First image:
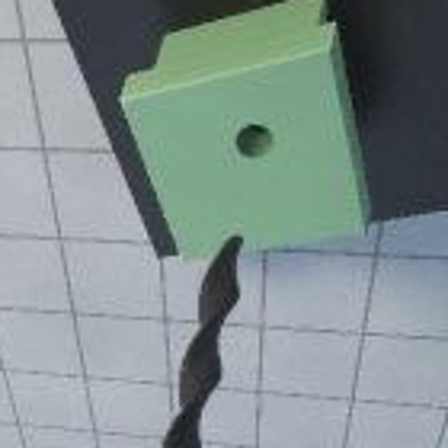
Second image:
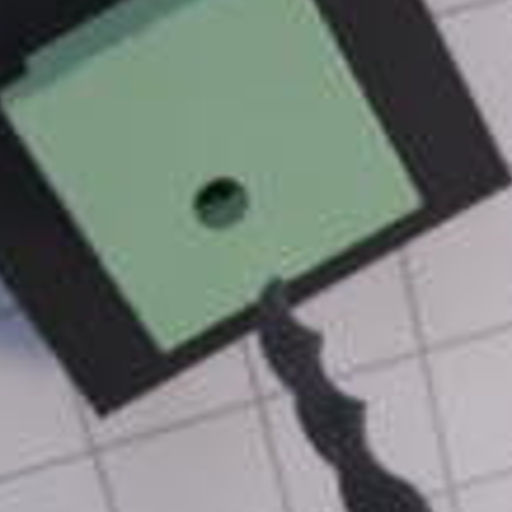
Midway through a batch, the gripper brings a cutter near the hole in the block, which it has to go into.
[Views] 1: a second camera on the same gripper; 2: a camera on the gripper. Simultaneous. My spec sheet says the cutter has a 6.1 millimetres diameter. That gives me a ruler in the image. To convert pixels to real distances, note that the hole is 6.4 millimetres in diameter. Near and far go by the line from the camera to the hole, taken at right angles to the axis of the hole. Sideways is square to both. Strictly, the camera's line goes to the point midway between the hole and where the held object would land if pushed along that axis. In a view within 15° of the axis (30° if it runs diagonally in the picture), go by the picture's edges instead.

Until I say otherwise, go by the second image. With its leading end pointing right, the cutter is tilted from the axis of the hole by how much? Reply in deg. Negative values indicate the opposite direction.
-1
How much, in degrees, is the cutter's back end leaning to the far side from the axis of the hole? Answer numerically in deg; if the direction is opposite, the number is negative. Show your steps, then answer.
Leading end at [269, 303]
30 mm back along its center line: [346, 437]
If it were straight, that would be at [342, 448]
The difference has a component of 7.6 px to the near side
At about 10.01 px/mm, that's 7.6 / 10.01 = 0.8 mm
Its back end leans asin(0.8 / 30) = 2° that way, so its leading end points to the far side
Answer: -2
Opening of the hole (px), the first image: [254, 141]
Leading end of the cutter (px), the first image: [230, 248]
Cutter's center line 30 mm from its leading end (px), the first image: [194, 401]
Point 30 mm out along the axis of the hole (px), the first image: [226, 268]
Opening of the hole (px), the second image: [221, 203]
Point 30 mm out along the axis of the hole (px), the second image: [277, 313]
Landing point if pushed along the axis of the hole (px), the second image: [221, 209]
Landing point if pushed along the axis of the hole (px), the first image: [255, 138]
